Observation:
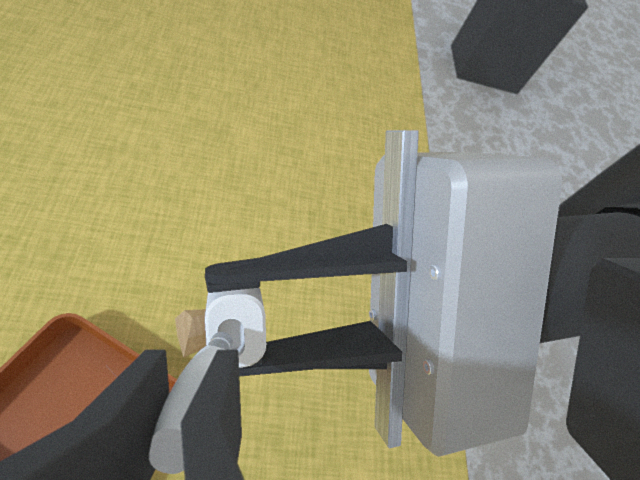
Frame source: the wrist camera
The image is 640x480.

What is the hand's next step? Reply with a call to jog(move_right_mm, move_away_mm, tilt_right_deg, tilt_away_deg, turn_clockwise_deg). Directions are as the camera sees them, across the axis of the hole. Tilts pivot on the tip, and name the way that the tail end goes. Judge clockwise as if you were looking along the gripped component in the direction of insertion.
jog(3.1, -0.2, 12, 2, -14)
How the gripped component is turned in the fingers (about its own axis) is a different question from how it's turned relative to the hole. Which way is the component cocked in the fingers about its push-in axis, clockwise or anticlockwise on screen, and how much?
clockwise, 14°
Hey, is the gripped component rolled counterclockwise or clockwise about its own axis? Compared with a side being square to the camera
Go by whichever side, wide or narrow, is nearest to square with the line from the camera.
Counterclockwise
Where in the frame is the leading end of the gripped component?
(220, 349)
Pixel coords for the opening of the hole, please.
(231, 339)
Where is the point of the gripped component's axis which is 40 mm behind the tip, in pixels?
(176, 439)
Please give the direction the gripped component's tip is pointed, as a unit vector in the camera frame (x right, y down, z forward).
[0.00, -0.21, 0.98]
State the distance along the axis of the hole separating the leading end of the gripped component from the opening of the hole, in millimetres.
6.1 mm
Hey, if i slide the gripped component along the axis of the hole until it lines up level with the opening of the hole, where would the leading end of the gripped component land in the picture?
(220, 340)
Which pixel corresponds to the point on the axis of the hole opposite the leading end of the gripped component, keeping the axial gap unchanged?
(231, 348)
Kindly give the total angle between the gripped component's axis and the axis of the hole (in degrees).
12 degrees
